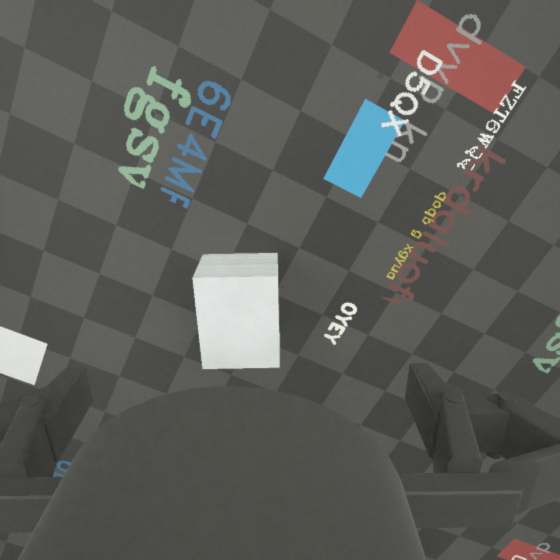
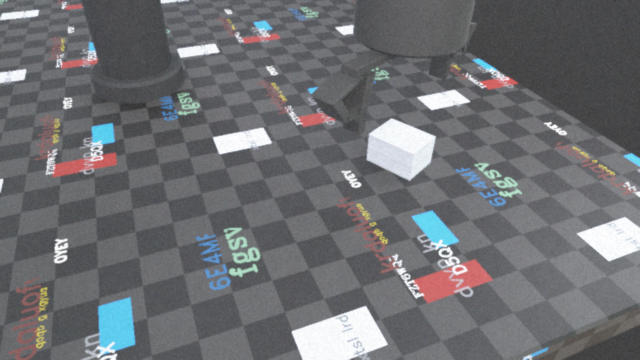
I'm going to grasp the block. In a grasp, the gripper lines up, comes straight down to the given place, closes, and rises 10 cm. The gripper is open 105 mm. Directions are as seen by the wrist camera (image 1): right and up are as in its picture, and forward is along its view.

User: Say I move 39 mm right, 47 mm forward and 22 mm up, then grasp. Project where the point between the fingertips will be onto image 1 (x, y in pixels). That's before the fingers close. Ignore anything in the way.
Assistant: [344, 307]

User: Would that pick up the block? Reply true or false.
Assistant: false

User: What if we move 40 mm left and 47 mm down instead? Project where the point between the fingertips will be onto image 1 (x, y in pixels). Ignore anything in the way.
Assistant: [129, 525]

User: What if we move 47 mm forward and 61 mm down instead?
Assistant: [256, 495]
